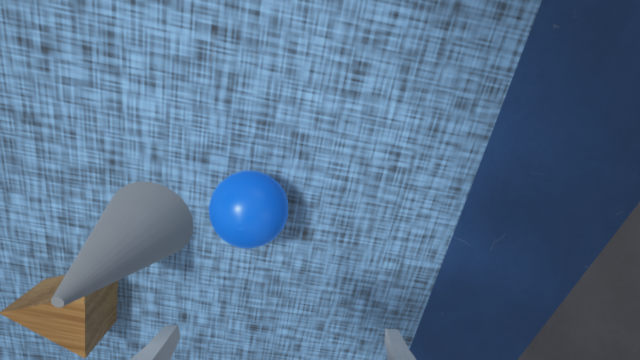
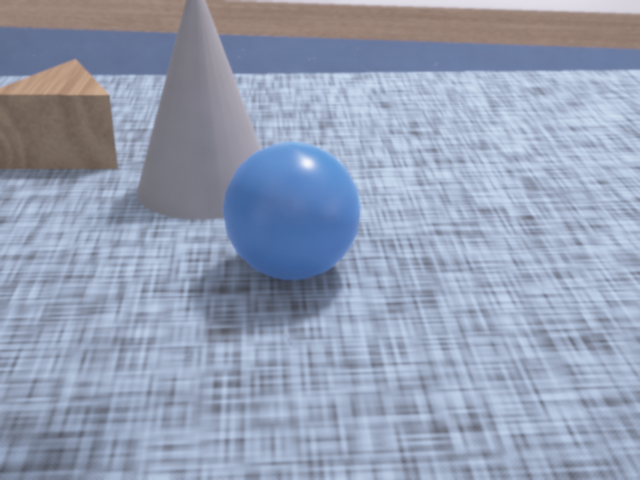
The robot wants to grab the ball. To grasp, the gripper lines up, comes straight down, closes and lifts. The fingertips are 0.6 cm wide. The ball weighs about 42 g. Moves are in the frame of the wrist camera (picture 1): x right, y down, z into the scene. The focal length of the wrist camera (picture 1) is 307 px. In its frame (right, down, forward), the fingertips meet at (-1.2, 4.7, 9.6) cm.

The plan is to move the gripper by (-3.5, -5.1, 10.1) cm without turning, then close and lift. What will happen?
It slips out as the fingers close.

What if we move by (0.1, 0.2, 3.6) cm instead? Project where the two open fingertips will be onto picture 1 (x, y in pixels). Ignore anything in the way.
(219, 294) and (368, 297)

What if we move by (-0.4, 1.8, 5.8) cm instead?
(224, 309) and (352, 311)

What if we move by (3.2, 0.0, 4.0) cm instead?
(294, 286) and (438, 288)

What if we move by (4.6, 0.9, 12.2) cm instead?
(323, 258) and (413, 260)

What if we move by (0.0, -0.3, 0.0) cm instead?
(179, 322) and (385, 326)

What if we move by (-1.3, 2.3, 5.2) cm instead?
(201, 326) and (334, 328)
